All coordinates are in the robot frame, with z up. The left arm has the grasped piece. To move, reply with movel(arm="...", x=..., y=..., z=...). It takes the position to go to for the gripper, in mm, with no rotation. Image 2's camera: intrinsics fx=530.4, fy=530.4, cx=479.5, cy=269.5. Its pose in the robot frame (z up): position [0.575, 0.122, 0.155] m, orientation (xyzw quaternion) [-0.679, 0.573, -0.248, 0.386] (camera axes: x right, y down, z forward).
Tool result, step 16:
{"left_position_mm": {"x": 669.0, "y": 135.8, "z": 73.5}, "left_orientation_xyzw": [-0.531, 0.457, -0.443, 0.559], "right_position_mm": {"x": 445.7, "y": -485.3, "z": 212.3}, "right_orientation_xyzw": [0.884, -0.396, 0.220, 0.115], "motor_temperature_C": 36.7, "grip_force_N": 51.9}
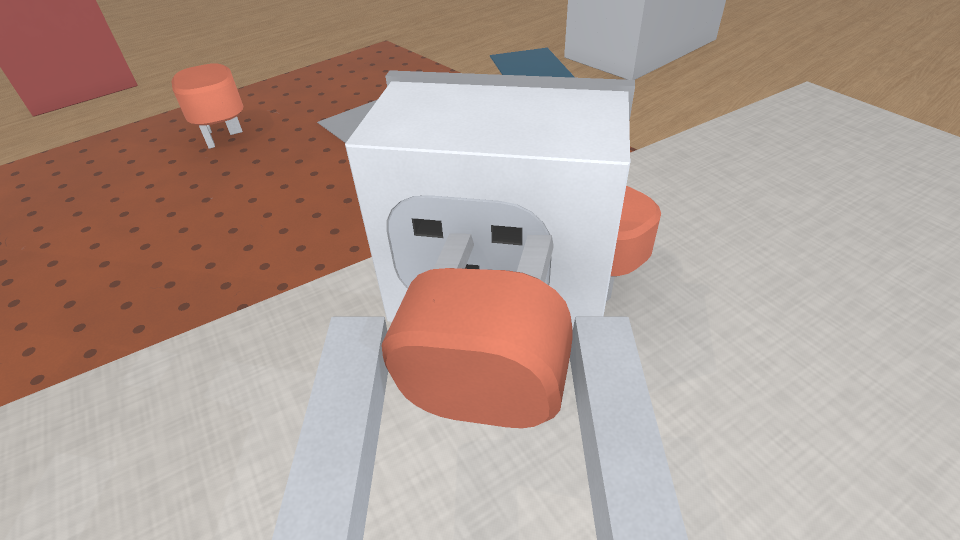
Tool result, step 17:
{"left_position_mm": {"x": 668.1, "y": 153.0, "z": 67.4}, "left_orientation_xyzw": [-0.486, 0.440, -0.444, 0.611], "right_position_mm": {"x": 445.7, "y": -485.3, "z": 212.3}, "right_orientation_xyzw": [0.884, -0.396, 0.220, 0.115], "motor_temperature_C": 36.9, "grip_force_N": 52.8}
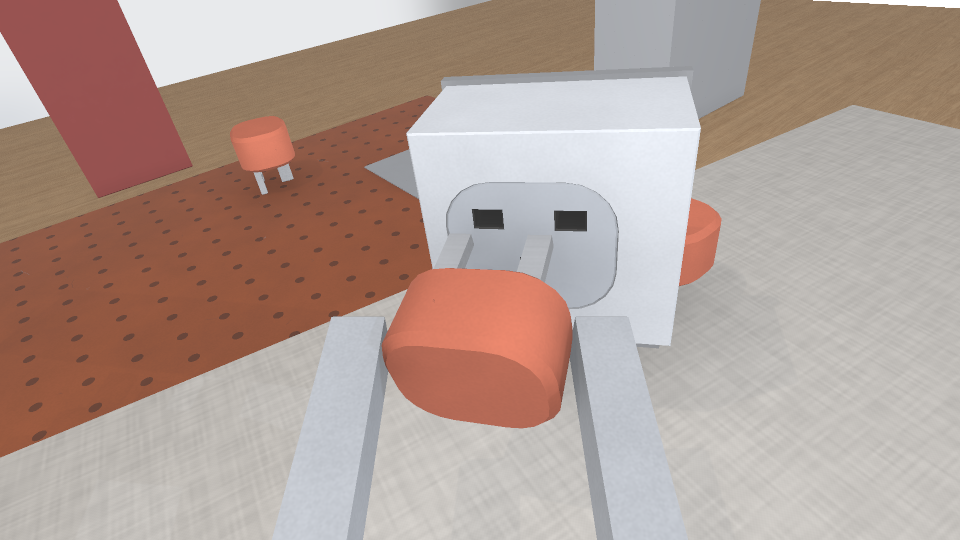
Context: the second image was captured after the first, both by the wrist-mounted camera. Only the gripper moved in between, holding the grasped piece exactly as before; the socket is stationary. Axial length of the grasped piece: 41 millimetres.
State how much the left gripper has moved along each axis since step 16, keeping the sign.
{"x": -0.9, "y": 17.2, "z": -6.1}
